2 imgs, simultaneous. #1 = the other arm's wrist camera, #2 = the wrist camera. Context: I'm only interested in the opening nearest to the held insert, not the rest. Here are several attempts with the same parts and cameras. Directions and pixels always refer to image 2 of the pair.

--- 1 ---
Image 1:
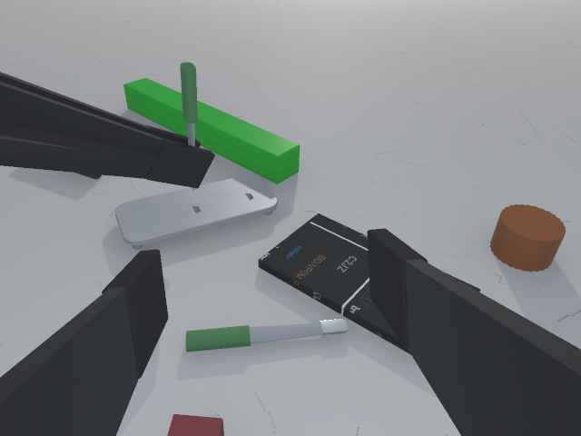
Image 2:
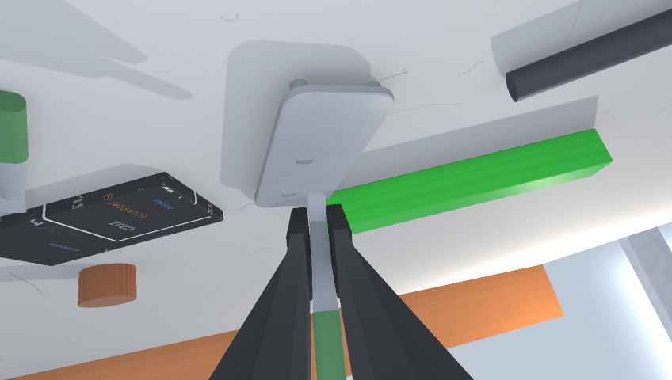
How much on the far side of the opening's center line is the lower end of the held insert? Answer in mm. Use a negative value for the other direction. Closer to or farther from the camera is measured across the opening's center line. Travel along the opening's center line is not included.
0.3
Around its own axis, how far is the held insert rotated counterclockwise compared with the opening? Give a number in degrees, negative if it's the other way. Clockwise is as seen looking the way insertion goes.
1
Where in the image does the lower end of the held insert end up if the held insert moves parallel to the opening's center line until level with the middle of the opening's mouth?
x=308, y=161
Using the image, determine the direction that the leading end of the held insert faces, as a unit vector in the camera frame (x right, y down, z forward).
[-0.10, -0.91, 0.39]

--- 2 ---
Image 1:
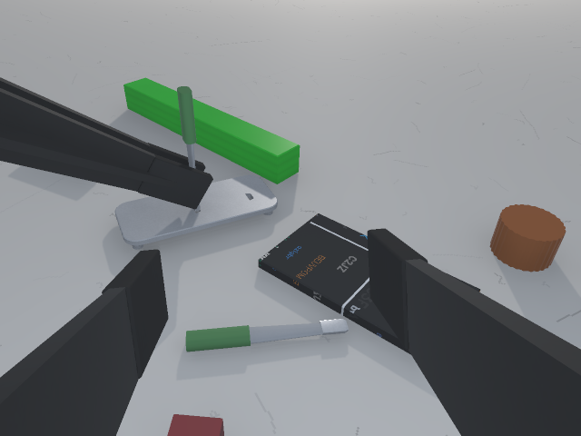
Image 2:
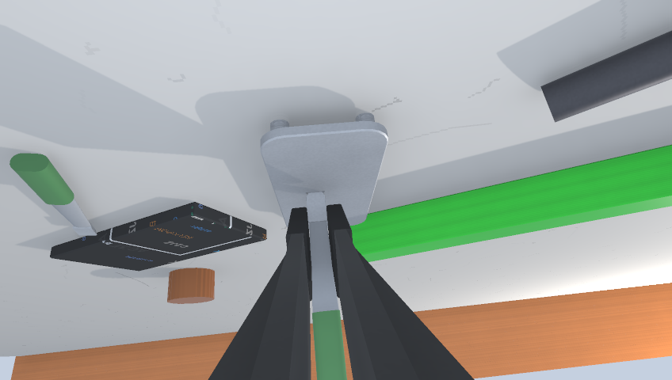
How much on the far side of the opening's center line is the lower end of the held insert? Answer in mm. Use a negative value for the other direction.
0.0
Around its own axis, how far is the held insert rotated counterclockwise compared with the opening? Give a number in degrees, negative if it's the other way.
0
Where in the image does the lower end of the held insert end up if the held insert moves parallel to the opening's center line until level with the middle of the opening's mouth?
x=315, y=193
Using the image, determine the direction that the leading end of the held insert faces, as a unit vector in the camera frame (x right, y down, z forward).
[-0.10, -0.91, 0.39]

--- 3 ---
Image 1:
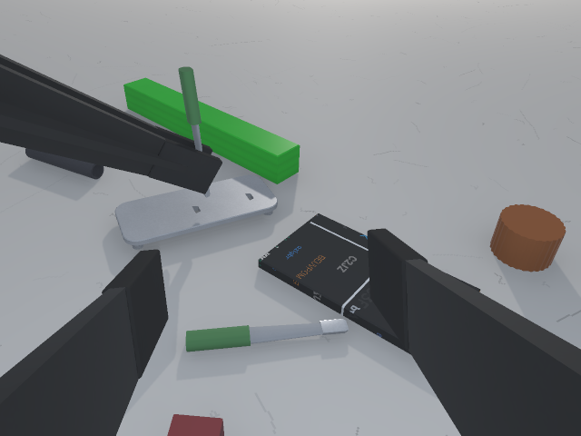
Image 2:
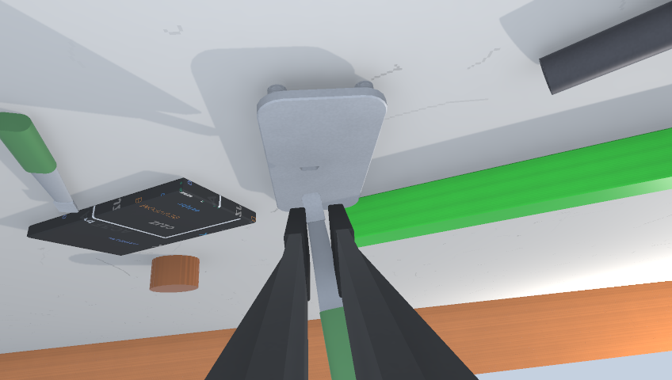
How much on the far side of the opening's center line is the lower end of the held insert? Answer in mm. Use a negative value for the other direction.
5.6
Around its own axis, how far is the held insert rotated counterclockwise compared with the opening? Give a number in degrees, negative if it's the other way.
3
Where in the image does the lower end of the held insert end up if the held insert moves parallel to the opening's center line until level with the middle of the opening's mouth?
x=308, y=176
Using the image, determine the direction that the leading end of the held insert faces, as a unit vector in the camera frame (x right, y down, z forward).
[-0.20, -0.89, 0.42]

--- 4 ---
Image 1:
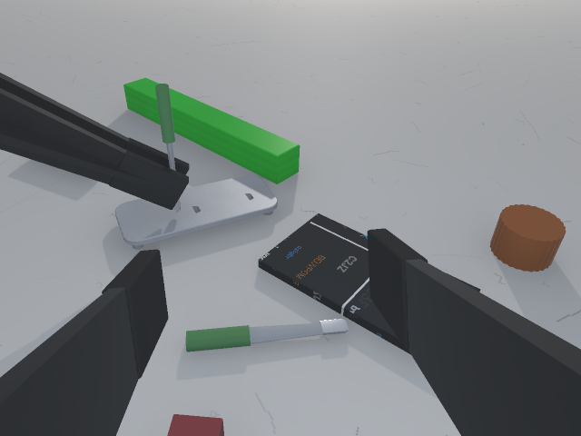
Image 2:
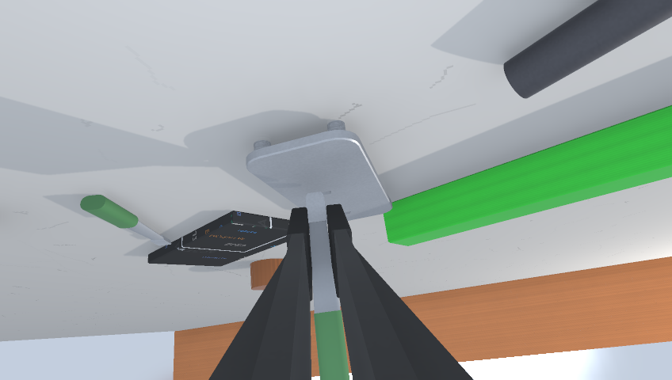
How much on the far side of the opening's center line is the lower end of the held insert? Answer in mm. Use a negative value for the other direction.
-8.7
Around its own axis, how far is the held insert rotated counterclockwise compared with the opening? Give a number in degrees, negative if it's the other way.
-14
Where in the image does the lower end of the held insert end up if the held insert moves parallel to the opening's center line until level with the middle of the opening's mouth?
x=313, y=185
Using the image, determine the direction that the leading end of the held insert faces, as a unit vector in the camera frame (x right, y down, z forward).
[-0.12, -0.93, 0.35]

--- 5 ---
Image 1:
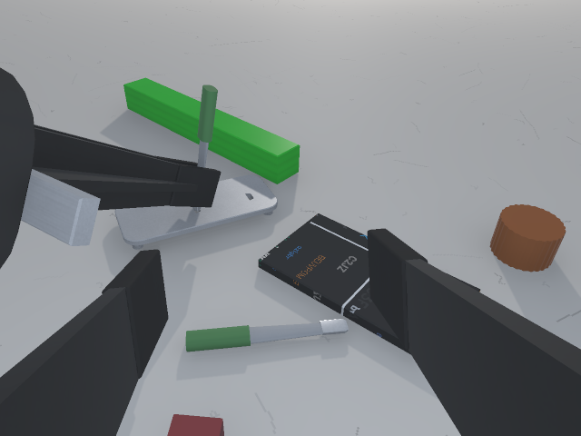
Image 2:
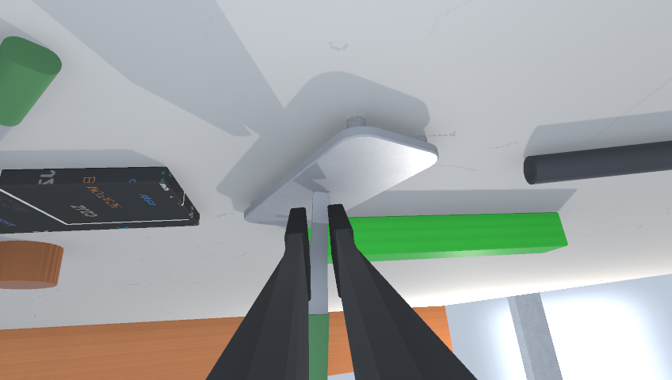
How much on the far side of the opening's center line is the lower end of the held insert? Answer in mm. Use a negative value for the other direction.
0.0
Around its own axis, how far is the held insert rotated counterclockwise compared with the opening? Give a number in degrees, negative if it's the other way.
5
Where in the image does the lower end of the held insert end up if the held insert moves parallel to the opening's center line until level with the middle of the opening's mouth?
x=320, y=191
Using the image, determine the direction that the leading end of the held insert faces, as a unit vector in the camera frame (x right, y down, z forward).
[0.03, -0.98, 0.22]

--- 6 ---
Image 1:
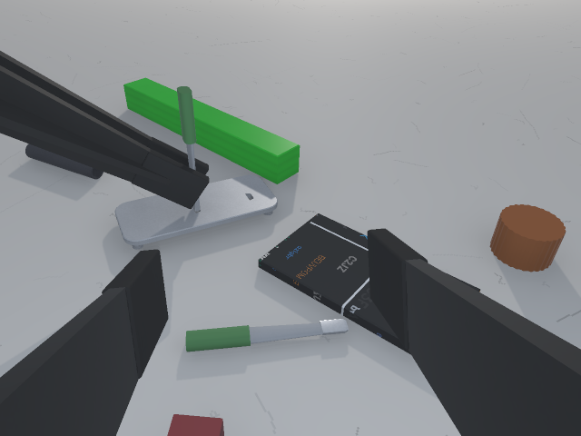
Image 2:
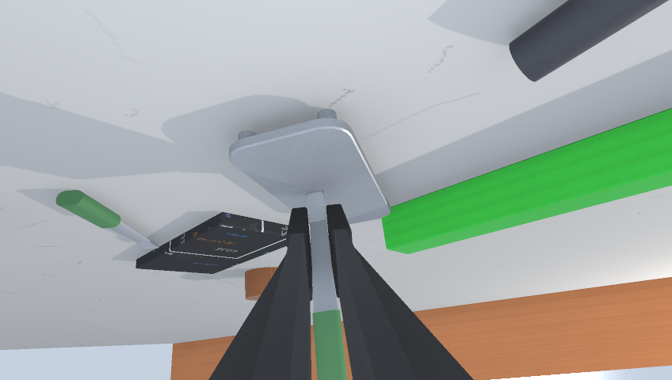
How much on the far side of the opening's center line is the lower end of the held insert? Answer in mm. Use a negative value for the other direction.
0.0
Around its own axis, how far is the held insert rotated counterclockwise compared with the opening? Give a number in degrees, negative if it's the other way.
0
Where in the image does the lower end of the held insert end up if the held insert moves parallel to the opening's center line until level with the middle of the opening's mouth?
x=315, y=193
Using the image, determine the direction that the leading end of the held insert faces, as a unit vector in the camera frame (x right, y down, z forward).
[-0.10, -0.91, 0.39]
